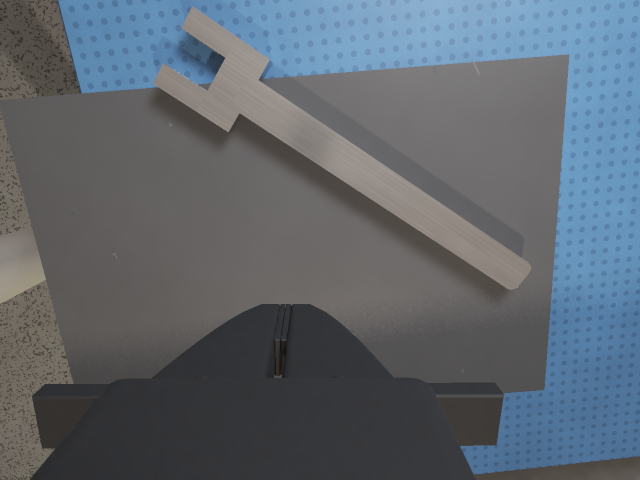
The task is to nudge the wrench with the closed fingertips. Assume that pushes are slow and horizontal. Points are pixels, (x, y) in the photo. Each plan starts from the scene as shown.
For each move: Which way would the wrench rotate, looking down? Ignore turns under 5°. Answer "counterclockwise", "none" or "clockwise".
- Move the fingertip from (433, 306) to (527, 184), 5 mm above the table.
counterclockwise
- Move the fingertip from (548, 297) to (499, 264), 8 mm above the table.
none
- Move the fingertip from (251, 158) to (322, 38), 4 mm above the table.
clockwise
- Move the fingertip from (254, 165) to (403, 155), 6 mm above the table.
none
